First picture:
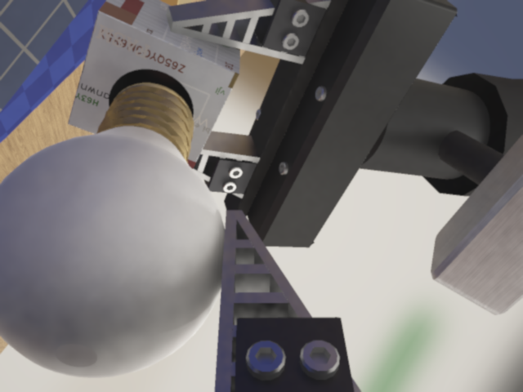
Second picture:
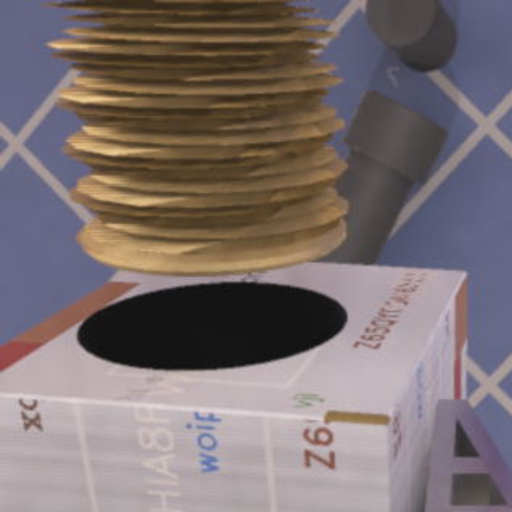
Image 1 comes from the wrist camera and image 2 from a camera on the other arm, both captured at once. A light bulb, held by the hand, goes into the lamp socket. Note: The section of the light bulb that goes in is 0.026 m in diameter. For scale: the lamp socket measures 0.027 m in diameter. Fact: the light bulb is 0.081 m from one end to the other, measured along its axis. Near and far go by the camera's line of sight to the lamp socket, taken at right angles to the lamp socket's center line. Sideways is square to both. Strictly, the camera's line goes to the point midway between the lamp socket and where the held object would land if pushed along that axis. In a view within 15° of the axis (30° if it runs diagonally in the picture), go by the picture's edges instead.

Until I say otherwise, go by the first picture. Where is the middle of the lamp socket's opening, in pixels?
[151, 108]

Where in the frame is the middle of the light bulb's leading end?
[152, 119]

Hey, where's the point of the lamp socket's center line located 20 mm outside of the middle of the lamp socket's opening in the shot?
[140, 141]

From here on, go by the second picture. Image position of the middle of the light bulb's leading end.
[219, 241]

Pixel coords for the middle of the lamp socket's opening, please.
[217, 320]

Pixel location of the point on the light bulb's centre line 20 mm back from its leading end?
[197, 26]

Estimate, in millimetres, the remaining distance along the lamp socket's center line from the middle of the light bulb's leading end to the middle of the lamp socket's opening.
9 mm

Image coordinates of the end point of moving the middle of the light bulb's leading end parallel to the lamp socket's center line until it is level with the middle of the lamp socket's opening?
[228, 325]

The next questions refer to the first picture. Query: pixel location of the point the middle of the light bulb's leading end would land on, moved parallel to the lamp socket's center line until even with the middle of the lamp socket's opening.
[156, 105]

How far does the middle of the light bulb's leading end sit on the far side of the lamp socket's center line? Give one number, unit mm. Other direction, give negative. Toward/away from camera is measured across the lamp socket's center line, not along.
-2

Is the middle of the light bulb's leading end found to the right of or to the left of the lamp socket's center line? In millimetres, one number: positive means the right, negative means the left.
1

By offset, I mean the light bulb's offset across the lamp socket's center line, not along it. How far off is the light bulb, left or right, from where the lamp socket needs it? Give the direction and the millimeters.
1 mm right
